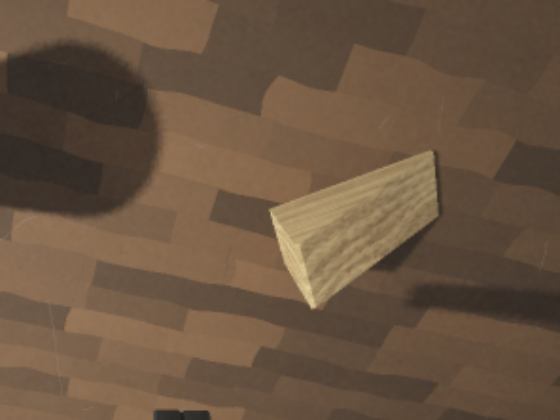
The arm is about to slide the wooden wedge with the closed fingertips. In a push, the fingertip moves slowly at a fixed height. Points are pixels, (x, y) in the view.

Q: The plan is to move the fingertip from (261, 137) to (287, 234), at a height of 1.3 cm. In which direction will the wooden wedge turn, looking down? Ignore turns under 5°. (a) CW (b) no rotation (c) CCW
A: c
